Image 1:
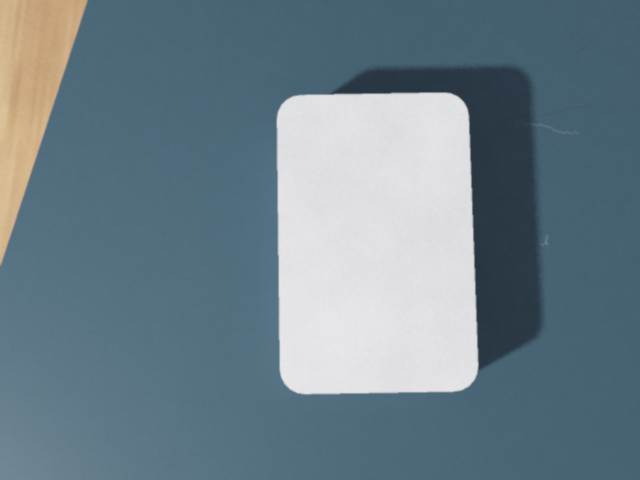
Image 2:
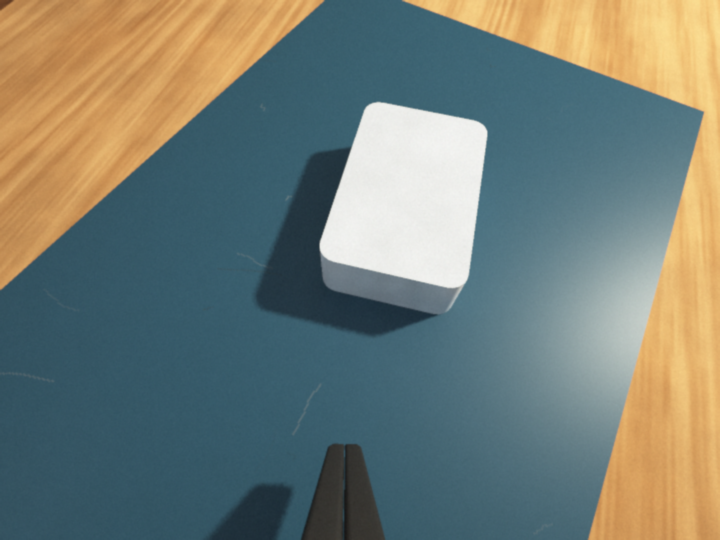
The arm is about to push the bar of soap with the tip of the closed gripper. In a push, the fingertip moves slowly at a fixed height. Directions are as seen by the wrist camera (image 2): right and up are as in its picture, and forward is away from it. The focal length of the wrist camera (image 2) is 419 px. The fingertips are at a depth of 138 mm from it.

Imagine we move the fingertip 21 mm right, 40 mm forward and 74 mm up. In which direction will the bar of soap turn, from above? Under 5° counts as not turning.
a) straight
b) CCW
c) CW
a

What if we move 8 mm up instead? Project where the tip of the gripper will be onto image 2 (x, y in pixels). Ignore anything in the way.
(344, 423)

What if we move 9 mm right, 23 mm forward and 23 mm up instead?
(369, 363)

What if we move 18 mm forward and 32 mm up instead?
(346, 341)
